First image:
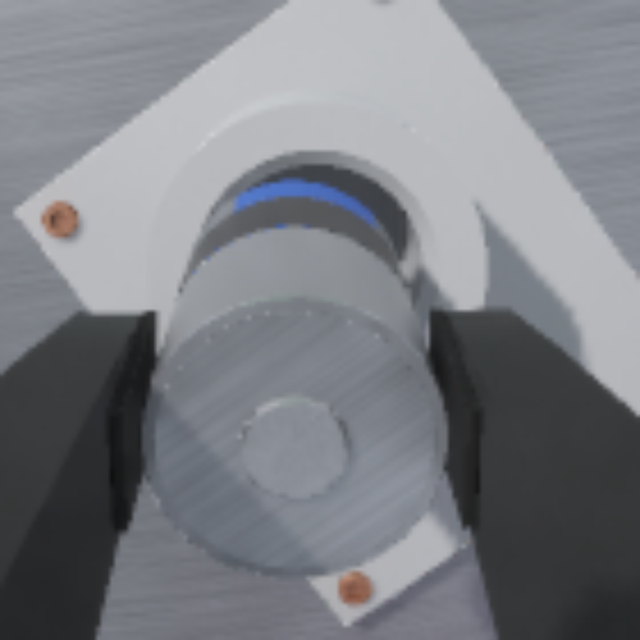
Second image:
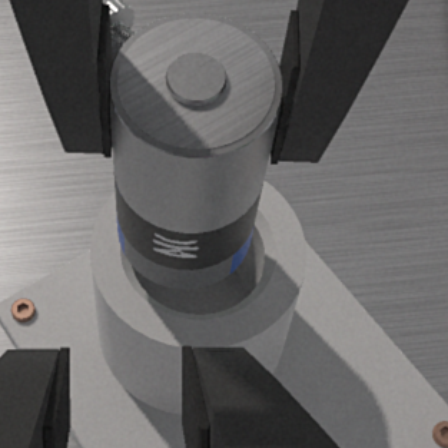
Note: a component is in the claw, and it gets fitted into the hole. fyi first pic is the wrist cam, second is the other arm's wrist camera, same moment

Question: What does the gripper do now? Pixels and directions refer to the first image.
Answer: Swing the component's tail end 4 degrees toward the top of the picture, pivoting on its leading end. Shift the component 3.0 mm to the right. Then guide it straight in.
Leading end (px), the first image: (293, 286)
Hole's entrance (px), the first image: (317, 273)
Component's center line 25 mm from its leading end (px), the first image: (293, 351)
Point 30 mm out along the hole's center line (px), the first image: (321, 326)
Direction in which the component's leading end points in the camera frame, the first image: [-0.02, -0.13, 0.99]
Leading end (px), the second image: (184, 227)
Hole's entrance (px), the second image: (198, 248)
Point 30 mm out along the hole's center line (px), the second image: (205, 165)
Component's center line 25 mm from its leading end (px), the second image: (189, 164)
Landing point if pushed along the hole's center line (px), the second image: (183, 248)
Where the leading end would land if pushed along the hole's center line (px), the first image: (293, 273)
